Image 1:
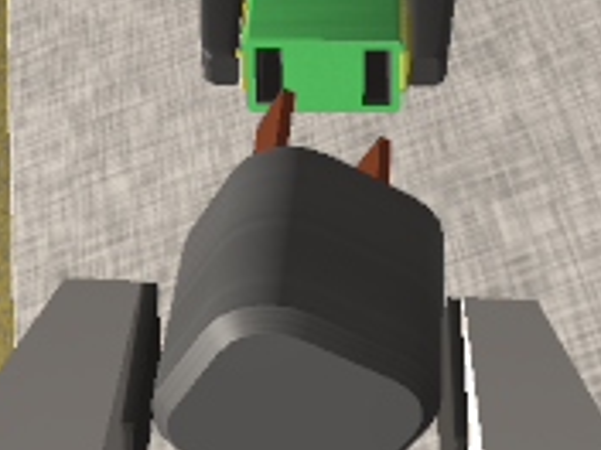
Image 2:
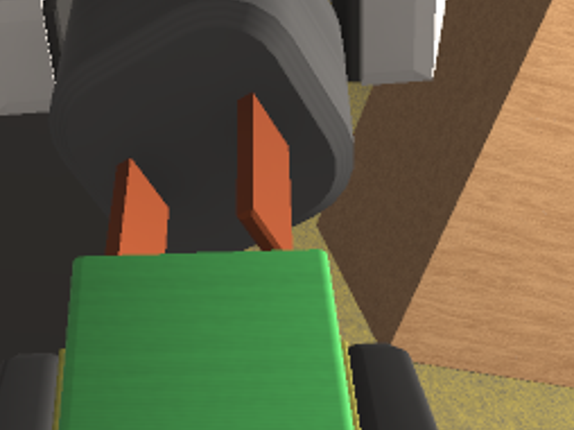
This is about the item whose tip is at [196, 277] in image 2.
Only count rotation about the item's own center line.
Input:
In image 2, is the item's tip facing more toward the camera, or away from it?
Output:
toward
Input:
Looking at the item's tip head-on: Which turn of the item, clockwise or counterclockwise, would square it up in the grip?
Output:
clockwise
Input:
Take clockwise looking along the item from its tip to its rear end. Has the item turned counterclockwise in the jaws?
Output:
yes
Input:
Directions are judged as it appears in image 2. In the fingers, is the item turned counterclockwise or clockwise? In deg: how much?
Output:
27° counterclockwise
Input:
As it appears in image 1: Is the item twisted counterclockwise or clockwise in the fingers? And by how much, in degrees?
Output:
27° clockwise
